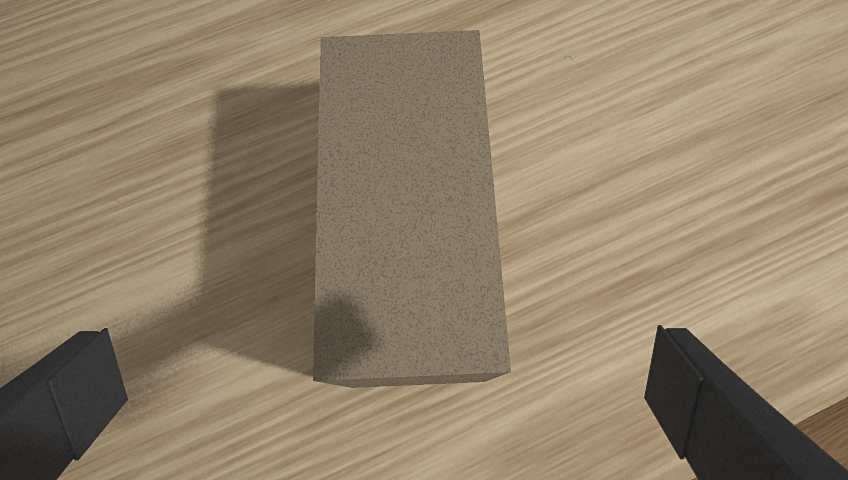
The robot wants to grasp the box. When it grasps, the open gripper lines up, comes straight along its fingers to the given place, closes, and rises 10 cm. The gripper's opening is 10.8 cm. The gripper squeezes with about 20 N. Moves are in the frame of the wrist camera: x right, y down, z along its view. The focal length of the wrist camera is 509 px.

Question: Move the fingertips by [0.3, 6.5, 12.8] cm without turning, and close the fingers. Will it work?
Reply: No.
